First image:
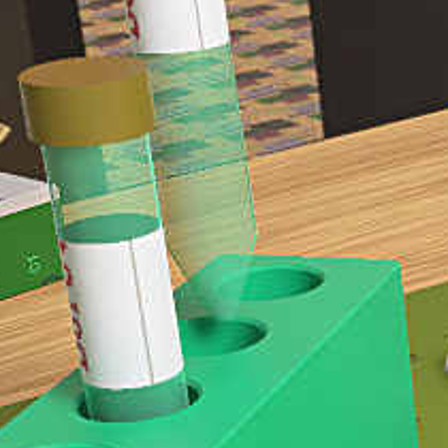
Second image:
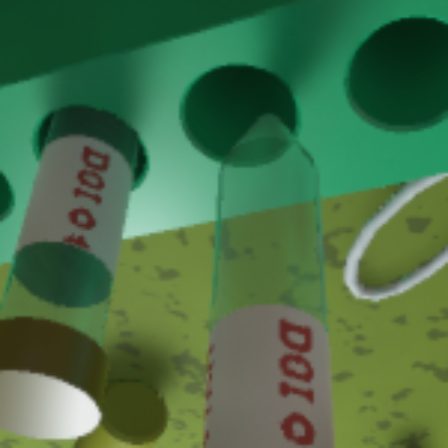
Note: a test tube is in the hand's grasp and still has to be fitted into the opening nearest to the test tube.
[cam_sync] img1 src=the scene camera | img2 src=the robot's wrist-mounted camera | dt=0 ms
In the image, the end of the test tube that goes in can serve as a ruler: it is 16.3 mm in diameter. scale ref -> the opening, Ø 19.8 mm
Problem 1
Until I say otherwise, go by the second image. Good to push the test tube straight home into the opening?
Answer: No. Swing the test tube's tail end 2 degrees to the left and 3 degrees further from the camera, pivoting on its tip. Shift the test tube 0.005 m to the left. Then guide it straight in.
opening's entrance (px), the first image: (207, 335)
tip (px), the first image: (223, 318)
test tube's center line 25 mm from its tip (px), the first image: (202, 181)
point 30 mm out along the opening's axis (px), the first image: (184, 172)
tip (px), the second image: (268, 124)
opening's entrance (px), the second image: (240, 118)
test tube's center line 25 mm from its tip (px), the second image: (268, 225)
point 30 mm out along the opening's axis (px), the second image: (229, 248)
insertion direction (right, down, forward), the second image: [0.04, -0.86, 0.50]
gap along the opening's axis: 0.002 m
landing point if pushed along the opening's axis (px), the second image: (269, 118)
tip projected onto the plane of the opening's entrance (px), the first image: (225, 326)
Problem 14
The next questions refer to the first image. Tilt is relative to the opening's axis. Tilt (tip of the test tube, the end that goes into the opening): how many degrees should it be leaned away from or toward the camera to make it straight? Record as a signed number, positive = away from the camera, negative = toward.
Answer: 4°
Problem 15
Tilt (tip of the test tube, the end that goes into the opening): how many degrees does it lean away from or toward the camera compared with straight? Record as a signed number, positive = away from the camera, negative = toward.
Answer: -4°
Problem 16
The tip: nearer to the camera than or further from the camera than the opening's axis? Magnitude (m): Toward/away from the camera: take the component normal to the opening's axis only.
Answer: 0.004 m further
